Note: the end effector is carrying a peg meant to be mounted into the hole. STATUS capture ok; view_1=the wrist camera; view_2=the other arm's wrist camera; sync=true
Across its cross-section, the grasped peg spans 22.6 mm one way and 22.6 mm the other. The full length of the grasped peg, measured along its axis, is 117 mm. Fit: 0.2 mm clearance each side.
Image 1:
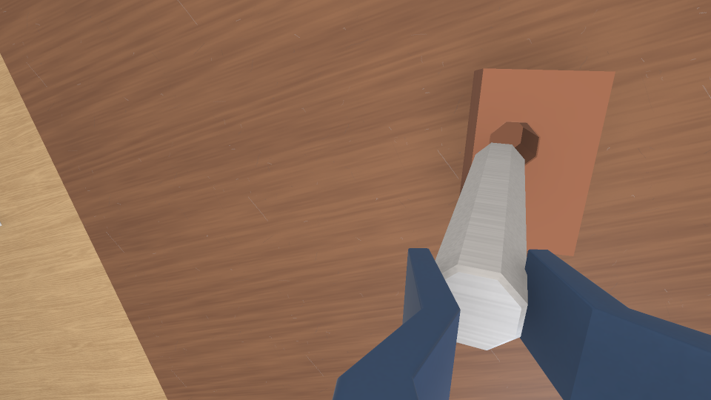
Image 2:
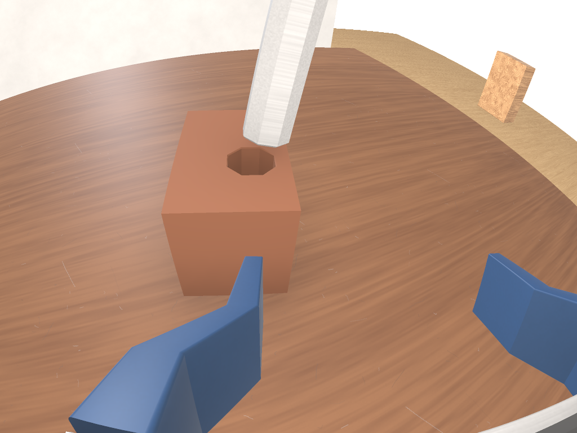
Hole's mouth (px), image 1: (513, 145)
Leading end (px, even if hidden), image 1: (498, 165)
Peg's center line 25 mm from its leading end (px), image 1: (495, 182)
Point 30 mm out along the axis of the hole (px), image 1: (524, 157)
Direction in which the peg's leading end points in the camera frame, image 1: [0.37, -0.37, 0.85]
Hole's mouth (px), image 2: (251, 160)
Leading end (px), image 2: (265, 137)
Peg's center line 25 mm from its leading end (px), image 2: (276, 90)
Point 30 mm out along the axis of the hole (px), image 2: (253, 104)
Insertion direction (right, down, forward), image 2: [-0.09, 0.71, 0.70]
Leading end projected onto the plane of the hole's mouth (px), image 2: (264, 150)
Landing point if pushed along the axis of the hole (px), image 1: (496, 162)
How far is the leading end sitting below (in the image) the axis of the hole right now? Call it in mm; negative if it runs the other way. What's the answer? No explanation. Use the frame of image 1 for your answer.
+8.8
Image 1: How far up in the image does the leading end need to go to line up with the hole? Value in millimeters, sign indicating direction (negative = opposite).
+8.8
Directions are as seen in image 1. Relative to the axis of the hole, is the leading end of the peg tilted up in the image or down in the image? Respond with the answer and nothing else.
Up
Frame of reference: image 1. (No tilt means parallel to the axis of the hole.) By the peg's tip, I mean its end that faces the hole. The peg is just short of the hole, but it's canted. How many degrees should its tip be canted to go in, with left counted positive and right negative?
+9°
